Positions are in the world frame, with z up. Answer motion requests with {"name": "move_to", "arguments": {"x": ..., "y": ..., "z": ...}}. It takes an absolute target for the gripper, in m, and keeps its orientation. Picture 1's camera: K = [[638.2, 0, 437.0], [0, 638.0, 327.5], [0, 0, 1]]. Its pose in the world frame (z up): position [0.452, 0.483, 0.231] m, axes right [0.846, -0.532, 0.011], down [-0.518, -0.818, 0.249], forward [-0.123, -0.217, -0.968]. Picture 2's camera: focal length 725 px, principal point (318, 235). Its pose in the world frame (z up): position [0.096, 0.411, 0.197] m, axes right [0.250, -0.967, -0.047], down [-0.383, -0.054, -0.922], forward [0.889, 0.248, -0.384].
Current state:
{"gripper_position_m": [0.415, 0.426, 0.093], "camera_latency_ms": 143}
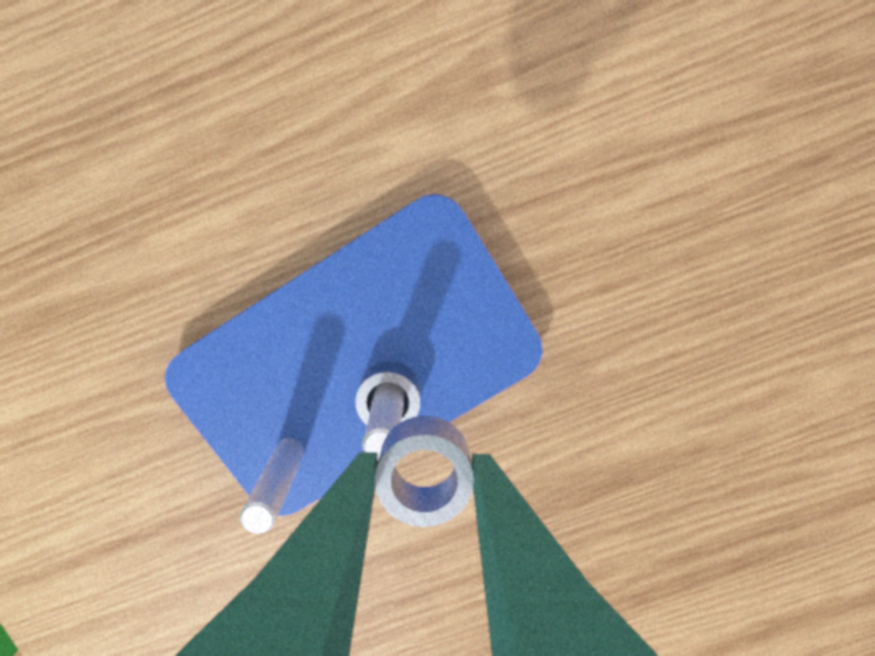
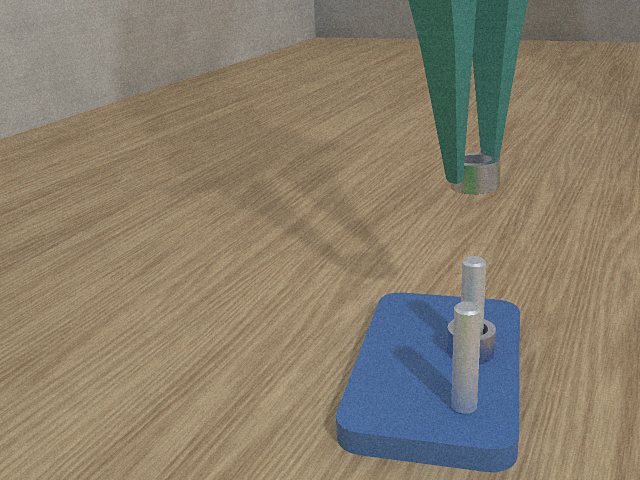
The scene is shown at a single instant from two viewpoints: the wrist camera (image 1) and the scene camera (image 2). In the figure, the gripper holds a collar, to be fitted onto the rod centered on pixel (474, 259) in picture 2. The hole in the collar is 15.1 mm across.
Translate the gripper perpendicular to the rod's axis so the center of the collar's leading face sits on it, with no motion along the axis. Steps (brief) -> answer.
Now at [0.415, 0.426, 0.093]
Move by [-0.017, -0.002, 0.000]
x: 0.415 - 0.017 = 0.398
y: 0.426 - 0.002 = 0.424
z: 0.093 + 0.000 = 0.093
So: {"name": "move_to", "arguments": {"x": 0.398, "y": 0.424, "z": 0.093}}

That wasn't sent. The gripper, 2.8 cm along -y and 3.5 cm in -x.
{"name": "move_to", "arguments": {"x": 0.380, "y": 0.398, "z": 0.093}}
